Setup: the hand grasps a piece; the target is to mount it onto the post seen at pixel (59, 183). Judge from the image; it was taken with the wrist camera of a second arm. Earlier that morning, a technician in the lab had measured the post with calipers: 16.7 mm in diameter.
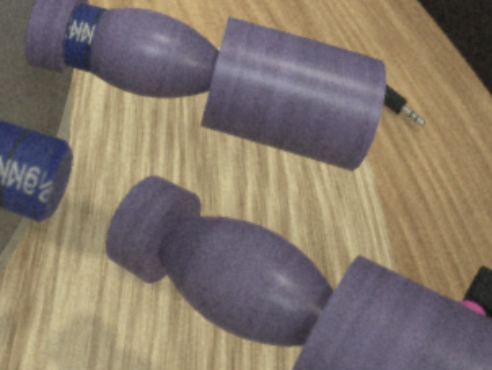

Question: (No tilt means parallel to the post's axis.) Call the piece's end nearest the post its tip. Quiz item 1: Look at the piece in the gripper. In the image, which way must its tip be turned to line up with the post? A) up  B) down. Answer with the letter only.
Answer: B
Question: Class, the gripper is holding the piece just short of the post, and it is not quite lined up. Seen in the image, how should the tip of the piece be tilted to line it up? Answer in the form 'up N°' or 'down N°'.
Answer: down 9°
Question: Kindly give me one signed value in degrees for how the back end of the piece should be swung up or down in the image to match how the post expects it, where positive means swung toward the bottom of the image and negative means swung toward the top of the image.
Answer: -9°
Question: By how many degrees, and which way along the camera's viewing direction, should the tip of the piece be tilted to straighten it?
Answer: 23° toward the camera
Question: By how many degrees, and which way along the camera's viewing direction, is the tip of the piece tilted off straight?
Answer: 23° away from the camera
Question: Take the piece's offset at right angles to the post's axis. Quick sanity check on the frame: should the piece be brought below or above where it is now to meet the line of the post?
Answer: Above
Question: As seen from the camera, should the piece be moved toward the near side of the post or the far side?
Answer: near
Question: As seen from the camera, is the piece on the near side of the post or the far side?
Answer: far
